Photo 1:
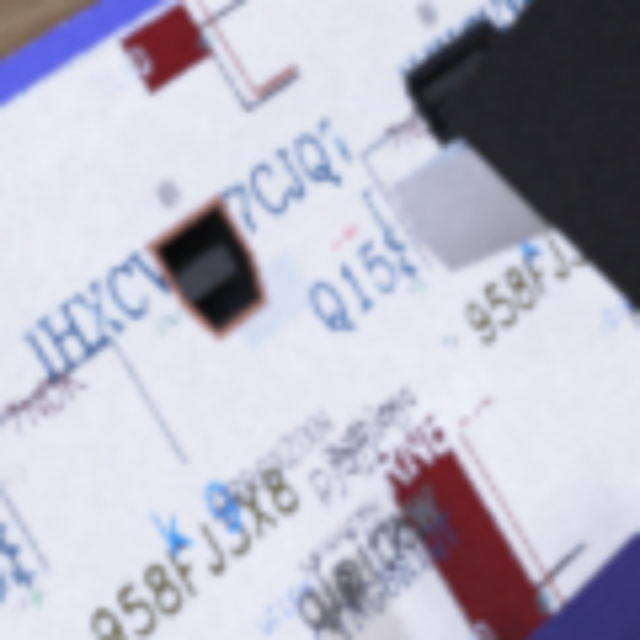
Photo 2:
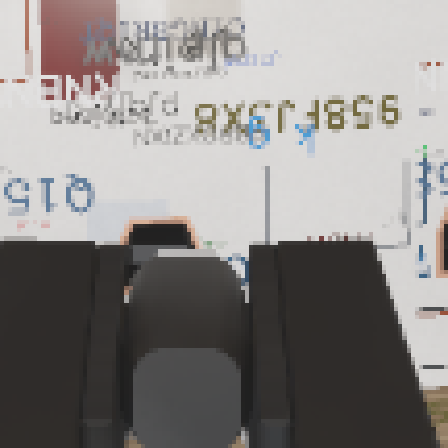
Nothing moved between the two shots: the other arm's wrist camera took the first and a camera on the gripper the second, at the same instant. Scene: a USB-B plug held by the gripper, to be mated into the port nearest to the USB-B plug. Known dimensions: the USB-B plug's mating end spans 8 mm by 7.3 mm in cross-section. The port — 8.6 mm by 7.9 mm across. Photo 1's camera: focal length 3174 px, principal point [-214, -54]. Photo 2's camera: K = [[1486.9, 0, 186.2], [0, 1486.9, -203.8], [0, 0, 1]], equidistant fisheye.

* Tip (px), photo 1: [441, 213]
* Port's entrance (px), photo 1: [213, 270]
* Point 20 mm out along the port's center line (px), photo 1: [399, 184]
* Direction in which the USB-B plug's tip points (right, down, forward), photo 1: [-0.59, 0.38, 0.71]
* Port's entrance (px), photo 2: [159, 255]
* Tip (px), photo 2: [186, 282]
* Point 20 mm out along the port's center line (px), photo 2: [164, 299]
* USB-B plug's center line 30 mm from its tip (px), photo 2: [186, 369]
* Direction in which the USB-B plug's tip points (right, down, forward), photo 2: [0.00, 0.09, 1.00]
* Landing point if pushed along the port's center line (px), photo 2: [177, 231]
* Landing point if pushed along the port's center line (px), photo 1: [215, 314]

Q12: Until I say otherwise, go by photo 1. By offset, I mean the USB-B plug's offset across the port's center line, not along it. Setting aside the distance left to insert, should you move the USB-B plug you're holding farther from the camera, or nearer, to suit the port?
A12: Farther

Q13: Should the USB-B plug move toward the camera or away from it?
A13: away

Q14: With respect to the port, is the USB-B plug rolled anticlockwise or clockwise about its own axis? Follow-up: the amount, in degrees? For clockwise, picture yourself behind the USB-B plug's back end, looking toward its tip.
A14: Clockwise, 2 deg

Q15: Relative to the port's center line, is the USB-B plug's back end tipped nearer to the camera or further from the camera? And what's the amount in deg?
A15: Further, 3 deg

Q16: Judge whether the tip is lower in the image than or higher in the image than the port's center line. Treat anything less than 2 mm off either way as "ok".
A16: Lower

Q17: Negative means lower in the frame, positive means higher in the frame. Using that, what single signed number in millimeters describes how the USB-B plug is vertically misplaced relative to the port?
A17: -3.0 mm

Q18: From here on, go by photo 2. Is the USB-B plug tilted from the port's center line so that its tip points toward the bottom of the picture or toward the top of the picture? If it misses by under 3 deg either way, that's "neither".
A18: neither

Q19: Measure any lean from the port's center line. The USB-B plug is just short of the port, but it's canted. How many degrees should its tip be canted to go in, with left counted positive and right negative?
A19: +2°

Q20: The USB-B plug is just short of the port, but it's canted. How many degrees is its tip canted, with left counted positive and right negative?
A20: -2°

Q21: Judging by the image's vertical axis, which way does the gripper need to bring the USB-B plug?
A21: Down

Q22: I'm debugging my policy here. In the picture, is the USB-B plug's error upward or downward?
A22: Upward
